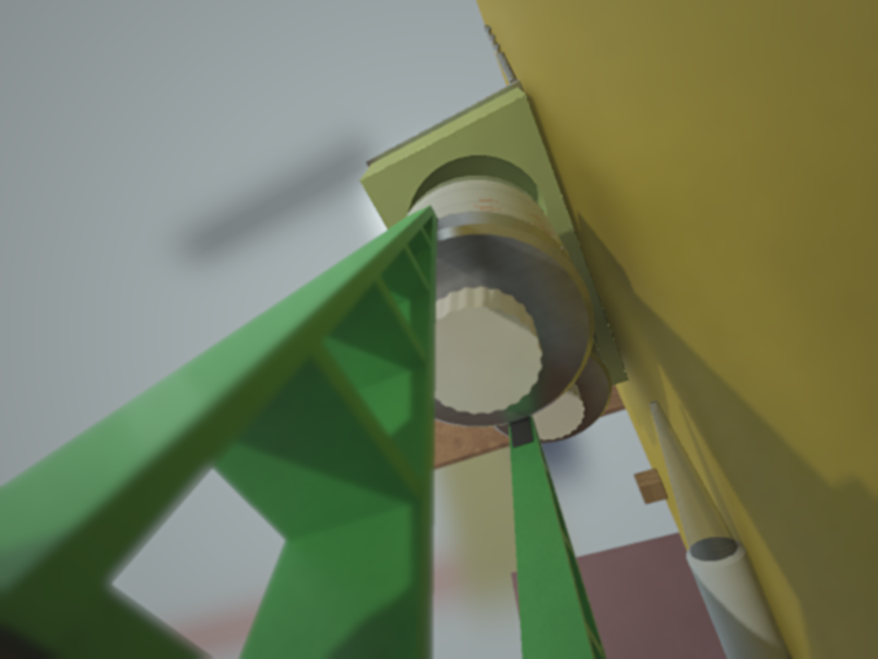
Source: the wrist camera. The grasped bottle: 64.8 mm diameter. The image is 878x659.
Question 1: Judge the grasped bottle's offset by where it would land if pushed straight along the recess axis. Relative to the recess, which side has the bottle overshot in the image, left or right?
Left

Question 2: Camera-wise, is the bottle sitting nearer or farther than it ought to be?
nearer

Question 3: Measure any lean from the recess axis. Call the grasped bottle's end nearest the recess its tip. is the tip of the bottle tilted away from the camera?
yes

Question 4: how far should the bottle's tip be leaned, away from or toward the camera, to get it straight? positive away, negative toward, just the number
-3°

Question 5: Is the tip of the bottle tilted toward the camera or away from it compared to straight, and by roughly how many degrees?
Away from the camera, 3°
